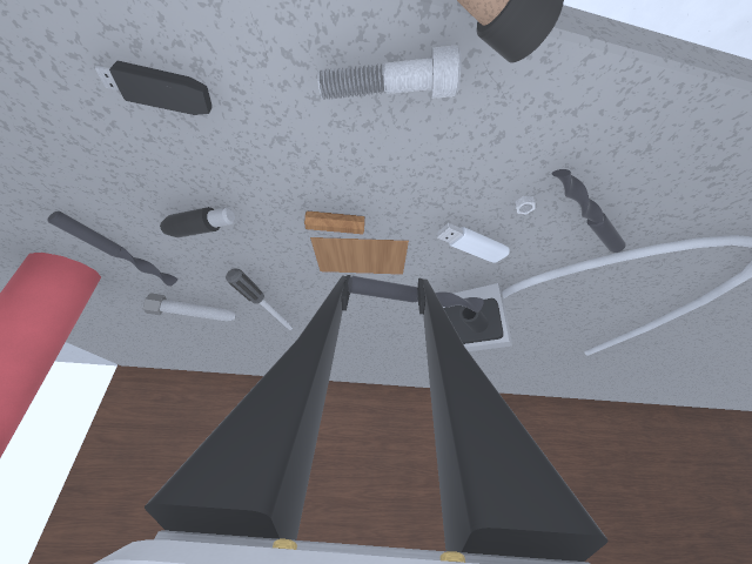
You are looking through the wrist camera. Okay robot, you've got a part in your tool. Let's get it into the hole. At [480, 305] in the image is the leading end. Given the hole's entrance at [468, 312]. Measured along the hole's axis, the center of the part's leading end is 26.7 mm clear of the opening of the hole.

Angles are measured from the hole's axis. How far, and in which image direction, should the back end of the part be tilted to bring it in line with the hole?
34° to the right
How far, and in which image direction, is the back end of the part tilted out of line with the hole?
34° to the left
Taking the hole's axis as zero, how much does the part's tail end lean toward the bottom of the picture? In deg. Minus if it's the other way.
3
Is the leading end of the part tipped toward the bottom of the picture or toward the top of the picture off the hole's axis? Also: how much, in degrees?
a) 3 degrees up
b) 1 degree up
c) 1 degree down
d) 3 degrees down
a
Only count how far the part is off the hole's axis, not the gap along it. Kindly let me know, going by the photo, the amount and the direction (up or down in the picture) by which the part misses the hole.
Down, 8.6 mm
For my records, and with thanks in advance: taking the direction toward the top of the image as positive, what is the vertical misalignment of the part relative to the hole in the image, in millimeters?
-8.6 mm
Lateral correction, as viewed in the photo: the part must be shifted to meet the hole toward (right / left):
Left
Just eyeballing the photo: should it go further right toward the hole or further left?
It should go further left.
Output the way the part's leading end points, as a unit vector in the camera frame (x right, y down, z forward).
[0.91, 0.16, 0.38]
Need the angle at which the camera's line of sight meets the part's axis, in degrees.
48
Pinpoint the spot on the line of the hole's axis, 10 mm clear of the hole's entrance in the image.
[464, 307]
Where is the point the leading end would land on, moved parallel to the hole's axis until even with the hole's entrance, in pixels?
[490, 319]
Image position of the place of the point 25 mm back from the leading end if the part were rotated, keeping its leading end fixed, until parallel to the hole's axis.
[468, 289]
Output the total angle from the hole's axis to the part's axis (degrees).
34
